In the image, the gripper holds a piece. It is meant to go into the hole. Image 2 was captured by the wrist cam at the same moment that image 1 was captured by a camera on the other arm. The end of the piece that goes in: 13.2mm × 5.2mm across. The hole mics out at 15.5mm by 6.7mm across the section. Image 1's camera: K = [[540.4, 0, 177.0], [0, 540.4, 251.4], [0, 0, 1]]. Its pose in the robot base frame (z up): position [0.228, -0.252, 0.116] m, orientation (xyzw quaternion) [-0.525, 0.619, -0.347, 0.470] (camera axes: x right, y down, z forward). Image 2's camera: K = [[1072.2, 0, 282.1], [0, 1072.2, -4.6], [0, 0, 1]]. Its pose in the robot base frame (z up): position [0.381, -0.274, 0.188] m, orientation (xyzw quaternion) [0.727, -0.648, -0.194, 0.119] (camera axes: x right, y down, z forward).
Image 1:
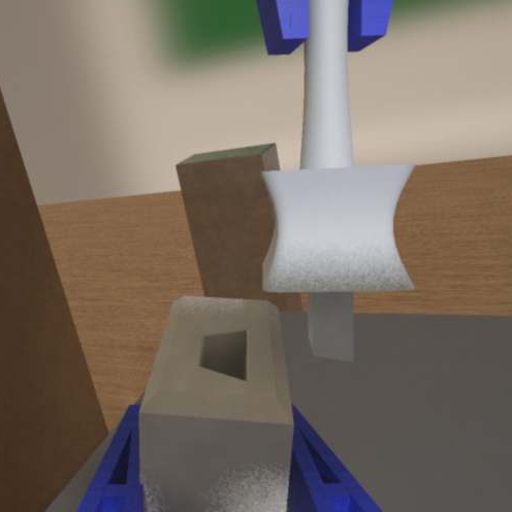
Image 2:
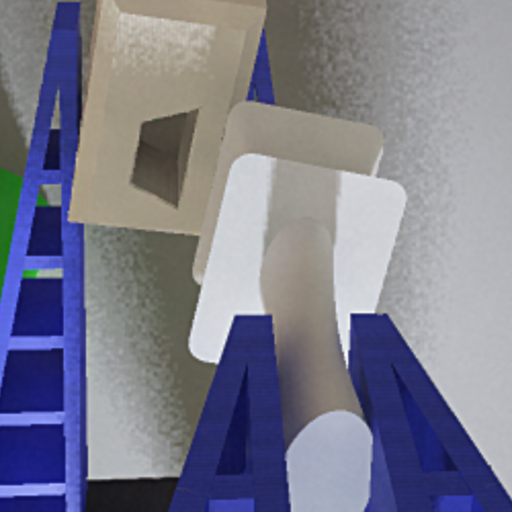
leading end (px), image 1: (328, 347)
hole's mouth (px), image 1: (224, 350)
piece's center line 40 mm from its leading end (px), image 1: (325, 69)
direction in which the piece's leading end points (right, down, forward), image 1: [0.05, 0.99, 0.14]
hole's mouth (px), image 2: (162, 157)
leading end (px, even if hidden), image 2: (282, 168)
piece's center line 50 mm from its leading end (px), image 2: (315, 414)
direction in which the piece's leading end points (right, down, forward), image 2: [-0.06, -0.26, 0.96]
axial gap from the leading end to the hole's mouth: 0.0011 m
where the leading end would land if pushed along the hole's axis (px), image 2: (281, 163)
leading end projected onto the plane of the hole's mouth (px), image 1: (327, 353)
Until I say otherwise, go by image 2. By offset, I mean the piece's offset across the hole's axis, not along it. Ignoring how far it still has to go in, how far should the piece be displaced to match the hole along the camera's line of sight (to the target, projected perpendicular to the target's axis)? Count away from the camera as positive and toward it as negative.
-2.7 mm
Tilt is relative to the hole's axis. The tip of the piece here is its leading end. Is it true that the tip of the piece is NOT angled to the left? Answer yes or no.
yes
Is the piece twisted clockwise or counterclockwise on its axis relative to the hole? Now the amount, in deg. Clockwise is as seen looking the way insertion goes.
clockwise, 2°
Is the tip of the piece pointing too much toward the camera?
No
